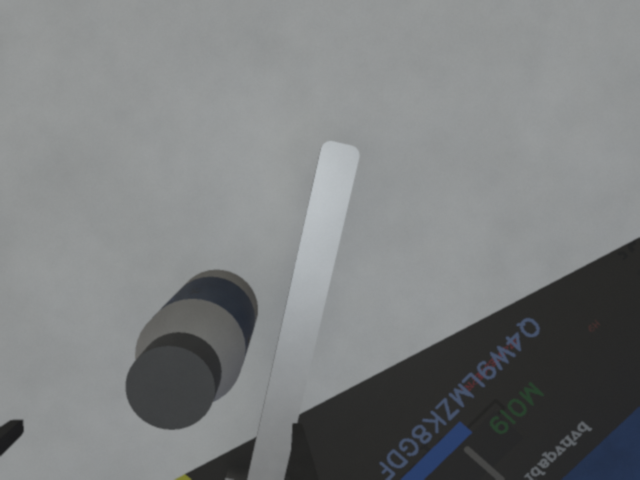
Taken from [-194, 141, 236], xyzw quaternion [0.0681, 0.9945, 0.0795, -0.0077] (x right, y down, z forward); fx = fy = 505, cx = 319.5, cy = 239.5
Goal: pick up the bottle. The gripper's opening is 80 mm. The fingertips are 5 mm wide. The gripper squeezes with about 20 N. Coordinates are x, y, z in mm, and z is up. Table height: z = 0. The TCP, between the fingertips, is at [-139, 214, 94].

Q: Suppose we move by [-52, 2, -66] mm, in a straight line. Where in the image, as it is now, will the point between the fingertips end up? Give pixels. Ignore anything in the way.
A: [324, 335]

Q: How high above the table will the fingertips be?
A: 28 mm

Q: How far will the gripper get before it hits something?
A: About 39 mm

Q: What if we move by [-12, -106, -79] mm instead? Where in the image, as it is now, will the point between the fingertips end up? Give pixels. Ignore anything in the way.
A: [195, 93]

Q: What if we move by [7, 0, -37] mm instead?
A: [169, 377]

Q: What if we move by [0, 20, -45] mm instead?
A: [201, 415]

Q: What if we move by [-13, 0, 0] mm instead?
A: [203, 421]
